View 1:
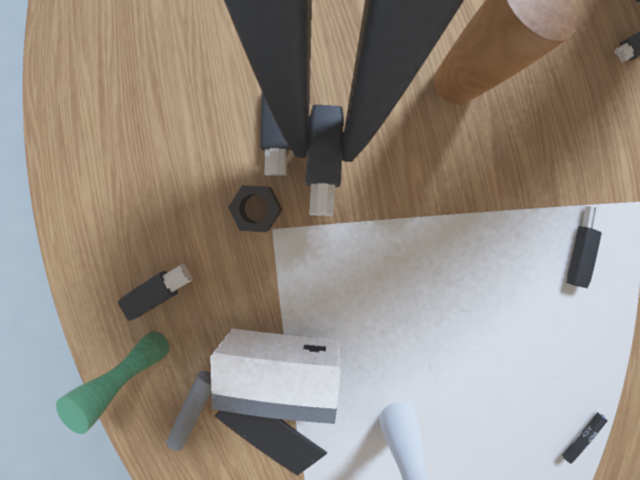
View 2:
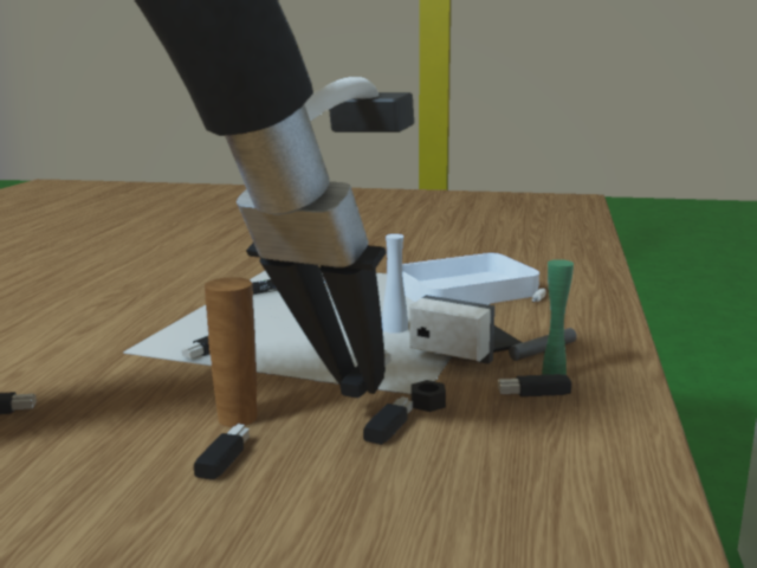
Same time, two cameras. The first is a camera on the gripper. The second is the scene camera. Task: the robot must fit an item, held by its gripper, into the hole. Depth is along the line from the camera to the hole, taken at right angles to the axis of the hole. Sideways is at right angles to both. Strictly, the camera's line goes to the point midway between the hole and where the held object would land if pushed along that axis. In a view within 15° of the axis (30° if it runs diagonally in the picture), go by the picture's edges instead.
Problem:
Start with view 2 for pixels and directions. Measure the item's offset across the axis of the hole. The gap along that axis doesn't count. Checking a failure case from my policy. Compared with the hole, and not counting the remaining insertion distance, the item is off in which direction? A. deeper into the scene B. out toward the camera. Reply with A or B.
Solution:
B
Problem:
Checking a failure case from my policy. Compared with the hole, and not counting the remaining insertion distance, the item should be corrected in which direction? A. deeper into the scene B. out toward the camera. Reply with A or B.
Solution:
A
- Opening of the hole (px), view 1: [314, 347]
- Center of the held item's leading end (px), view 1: [321, 215]
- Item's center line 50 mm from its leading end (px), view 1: [326, 119]
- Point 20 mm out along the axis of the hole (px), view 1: [317, 313]
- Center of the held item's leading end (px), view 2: [384, 355]
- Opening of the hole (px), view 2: [423, 333]
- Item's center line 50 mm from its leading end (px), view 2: [353, 386]
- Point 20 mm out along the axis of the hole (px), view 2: [412, 340]
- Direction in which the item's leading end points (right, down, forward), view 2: [0.46, -0.38, 0.80]
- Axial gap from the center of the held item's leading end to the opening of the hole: 72 mm
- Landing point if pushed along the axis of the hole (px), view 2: [425, 327]
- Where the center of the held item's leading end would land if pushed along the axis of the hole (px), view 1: [310, 351]
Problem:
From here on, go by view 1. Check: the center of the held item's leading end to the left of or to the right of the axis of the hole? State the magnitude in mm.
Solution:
Left, 2 mm
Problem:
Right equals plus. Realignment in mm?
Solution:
2 mm
